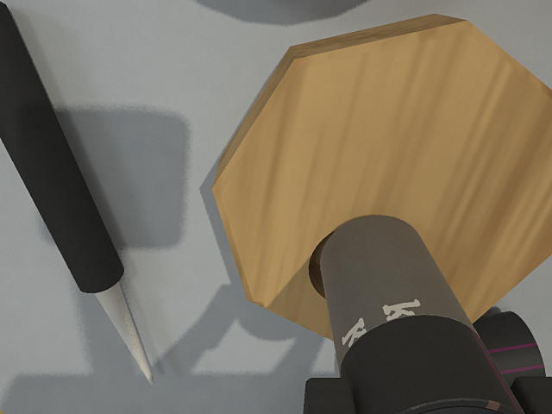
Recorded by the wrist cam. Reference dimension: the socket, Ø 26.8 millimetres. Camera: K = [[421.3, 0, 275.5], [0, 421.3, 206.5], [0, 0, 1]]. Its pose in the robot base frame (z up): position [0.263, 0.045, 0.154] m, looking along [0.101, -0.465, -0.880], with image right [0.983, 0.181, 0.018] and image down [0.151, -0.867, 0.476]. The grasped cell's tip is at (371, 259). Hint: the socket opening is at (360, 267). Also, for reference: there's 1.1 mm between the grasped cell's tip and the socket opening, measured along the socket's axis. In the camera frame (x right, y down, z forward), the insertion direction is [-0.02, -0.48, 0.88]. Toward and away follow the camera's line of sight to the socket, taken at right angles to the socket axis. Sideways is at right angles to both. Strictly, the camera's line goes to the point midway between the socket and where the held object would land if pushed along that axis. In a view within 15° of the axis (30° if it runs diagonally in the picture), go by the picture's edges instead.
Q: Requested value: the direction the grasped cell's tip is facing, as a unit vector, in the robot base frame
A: [0.00, 0.00, -1.00]
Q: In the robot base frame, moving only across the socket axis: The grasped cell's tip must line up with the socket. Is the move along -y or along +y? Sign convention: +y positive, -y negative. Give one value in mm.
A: -4
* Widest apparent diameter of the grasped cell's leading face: 105 px
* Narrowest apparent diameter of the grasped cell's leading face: 83 px
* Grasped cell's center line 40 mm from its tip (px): (423, 399)
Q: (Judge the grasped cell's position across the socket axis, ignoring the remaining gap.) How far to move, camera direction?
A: 2 mm away from the camera.
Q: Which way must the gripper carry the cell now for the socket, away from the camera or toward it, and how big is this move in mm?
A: Away from the camera, 2 mm.
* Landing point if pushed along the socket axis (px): (370, 256)
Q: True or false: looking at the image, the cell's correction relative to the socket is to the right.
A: False
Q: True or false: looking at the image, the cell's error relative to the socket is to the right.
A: True
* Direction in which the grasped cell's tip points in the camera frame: [-0.02, -0.48, 0.88]
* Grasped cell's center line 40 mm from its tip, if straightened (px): (423, 399)
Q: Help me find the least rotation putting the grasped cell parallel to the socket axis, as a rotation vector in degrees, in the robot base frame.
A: [0, 0, 0]
